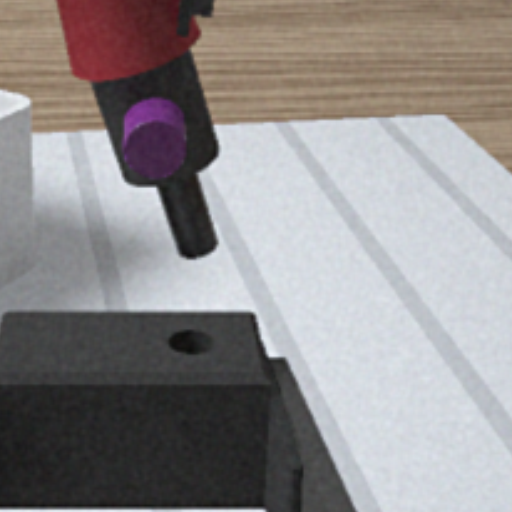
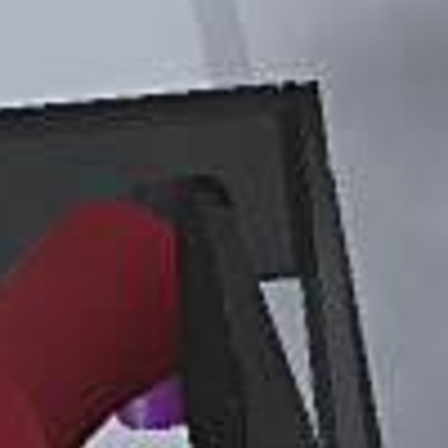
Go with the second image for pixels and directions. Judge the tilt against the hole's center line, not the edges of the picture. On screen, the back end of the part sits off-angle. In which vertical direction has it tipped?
Down
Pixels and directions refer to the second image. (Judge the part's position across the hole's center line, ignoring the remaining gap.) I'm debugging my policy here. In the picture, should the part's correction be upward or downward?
Downward
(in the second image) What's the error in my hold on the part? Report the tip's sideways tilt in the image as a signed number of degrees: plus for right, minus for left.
16.7°
